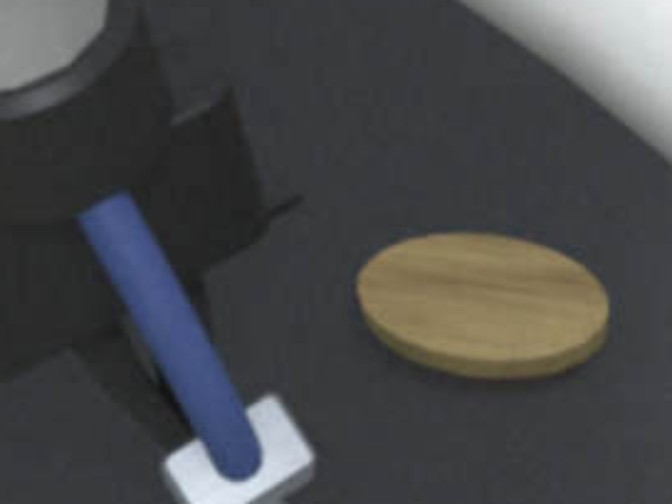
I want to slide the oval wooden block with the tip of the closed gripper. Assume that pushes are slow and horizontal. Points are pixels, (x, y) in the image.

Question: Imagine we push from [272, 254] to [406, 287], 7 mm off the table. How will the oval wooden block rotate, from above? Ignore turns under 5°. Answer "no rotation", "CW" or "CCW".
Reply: no rotation
